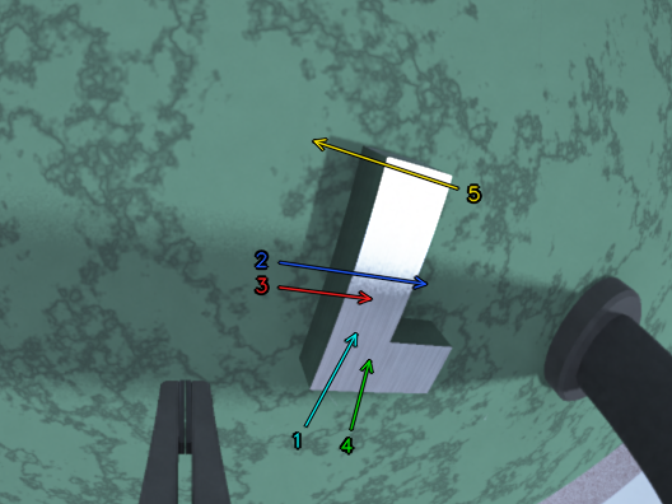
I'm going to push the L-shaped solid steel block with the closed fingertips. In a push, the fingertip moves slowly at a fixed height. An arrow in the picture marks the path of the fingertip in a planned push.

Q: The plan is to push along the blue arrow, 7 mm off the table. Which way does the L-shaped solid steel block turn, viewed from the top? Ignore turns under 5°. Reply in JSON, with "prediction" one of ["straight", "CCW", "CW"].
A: {"prediction": "CW"}
